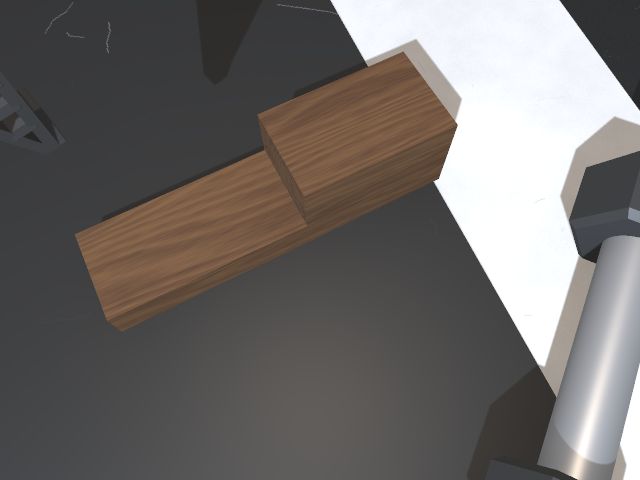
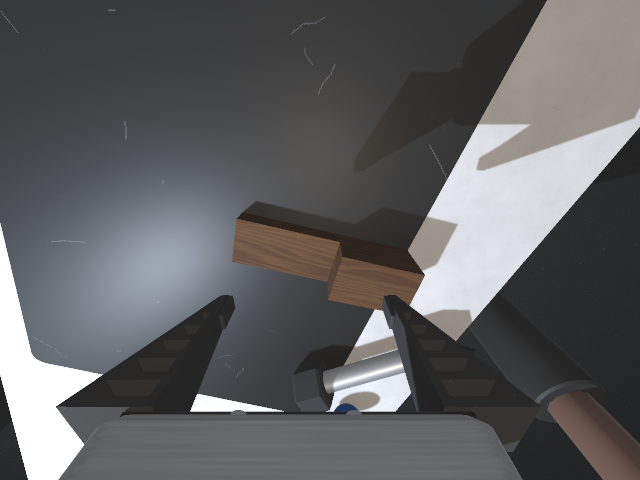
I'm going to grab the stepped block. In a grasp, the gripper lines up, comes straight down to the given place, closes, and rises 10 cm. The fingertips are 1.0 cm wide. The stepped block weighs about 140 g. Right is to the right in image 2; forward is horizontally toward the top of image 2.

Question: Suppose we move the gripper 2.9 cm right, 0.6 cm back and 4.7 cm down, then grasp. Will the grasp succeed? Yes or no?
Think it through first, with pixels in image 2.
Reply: Open fingertips: (291, 268) and (403, 268)
Their height above the table: 5.4 cm
Way in: clear.
Between the pads: nothing. They close 0.8 cm short of it.
Answer: No
